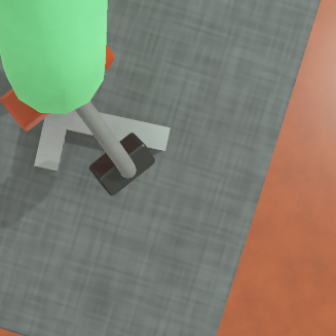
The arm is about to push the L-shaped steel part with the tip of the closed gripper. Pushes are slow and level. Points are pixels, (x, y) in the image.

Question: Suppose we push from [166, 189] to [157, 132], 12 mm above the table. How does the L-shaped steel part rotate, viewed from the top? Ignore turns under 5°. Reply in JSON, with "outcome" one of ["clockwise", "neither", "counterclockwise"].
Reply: {"outcome": "counterclockwise"}
